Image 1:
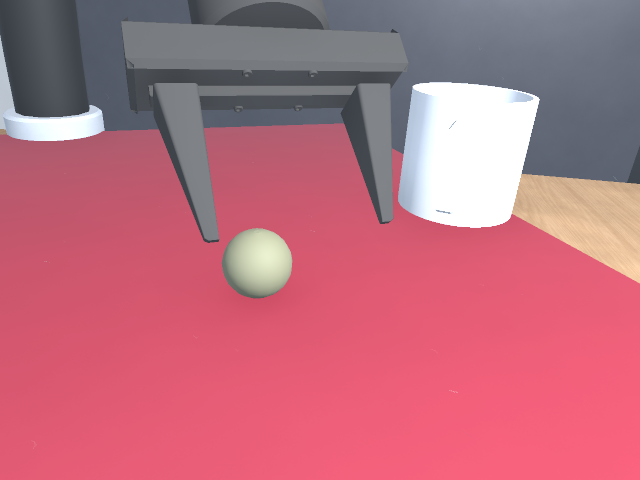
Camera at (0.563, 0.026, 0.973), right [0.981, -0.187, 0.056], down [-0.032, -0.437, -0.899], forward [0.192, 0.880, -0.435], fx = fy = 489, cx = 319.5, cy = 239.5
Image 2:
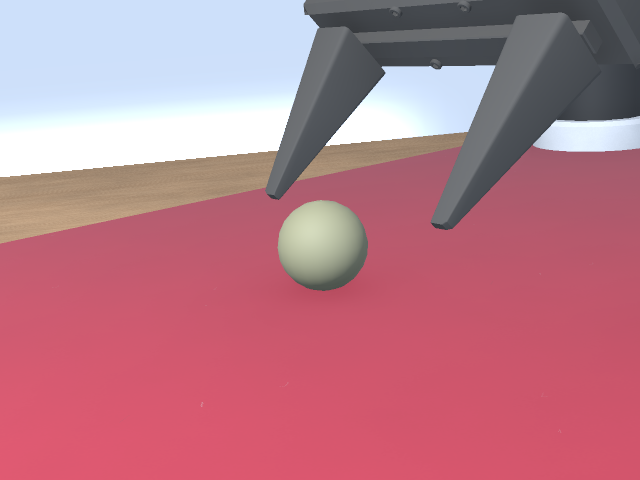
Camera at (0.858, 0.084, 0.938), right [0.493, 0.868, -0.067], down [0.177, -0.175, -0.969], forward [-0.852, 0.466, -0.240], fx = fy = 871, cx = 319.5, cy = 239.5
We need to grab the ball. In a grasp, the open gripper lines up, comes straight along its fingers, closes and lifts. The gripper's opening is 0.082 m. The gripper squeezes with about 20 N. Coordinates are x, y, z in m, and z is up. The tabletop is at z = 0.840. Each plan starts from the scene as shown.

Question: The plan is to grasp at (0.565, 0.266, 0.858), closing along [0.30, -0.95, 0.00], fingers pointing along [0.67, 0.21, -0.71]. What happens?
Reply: A finger hits the ball on the way in.

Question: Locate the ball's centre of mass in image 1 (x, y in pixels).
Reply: (257, 263)

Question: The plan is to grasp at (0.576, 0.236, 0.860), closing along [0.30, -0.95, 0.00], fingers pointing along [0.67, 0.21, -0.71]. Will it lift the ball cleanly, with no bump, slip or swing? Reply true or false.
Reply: true

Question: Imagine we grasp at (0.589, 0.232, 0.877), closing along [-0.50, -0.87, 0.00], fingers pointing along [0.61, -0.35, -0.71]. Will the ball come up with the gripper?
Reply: No.

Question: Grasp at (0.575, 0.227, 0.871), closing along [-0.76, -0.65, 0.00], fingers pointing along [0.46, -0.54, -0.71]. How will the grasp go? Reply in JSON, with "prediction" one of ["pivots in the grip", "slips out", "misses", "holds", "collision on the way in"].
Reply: {"prediction": "slips out"}

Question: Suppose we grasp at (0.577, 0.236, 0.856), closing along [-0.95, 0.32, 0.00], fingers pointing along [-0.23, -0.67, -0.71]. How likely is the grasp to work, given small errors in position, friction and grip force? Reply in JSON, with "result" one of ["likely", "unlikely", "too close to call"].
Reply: {"result": "likely"}

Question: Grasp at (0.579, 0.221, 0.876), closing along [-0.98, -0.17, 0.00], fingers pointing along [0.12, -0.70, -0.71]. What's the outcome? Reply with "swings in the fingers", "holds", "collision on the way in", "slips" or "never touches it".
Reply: never touches it

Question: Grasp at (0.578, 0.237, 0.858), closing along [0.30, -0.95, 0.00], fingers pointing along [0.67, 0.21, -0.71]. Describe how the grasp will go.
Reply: It's held firmly, and lifts cleanly.

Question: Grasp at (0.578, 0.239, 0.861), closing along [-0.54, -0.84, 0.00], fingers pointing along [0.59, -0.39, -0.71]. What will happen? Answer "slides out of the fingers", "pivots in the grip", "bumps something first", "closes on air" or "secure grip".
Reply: secure grip
